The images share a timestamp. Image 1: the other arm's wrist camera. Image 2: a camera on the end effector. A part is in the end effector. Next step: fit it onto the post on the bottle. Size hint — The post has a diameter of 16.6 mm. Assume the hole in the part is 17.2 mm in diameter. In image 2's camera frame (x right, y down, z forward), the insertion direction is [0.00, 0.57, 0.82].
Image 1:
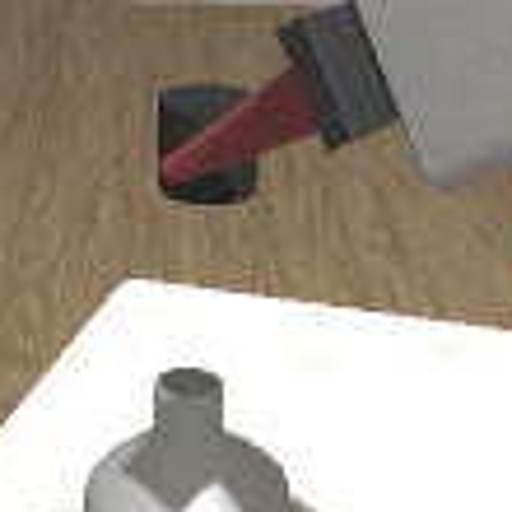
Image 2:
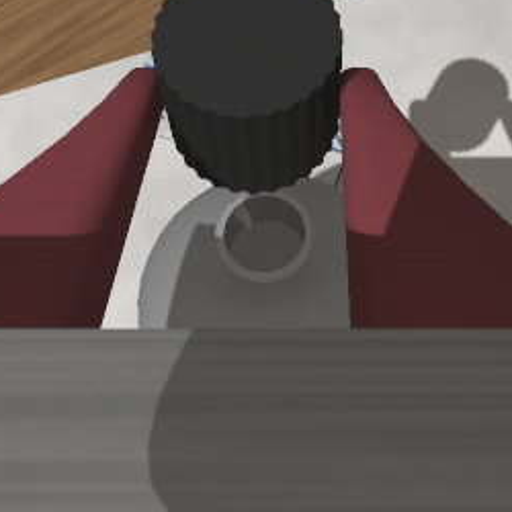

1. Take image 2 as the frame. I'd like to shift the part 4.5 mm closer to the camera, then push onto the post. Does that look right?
No. That move goes the wrong way. Shift the part 4.5 mm farther from the camera. Then push it straight on.
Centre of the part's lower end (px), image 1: (208, 187)
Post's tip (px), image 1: (188, 382)
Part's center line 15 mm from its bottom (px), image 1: (209, 116)
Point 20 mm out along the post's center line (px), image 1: (188, 303)
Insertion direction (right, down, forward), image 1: [-0.04, 0.81, 0.58]
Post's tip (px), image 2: (264, 233)
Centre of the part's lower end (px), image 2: (255, 116)
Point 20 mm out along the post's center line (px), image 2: (258, 180)
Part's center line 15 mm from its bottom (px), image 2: (248, 51)
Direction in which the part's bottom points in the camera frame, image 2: [0.00, 0.57, 0.82]
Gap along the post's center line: 47.4 mm
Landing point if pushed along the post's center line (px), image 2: (269, 258)
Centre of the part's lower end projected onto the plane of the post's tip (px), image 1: (205, 386)
